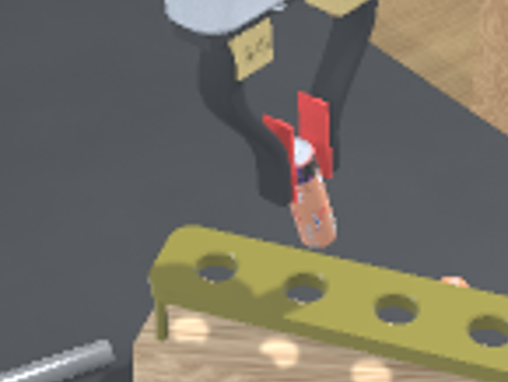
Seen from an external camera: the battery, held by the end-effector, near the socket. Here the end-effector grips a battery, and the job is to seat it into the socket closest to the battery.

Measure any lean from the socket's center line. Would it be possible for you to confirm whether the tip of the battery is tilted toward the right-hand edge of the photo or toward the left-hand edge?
It is tilted toward the right-hand edge.
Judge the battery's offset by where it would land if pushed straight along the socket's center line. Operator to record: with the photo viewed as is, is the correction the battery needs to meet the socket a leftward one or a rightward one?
Leftward
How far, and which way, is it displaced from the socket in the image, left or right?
4.7 mm right
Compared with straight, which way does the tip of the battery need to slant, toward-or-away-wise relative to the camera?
Toward the camera
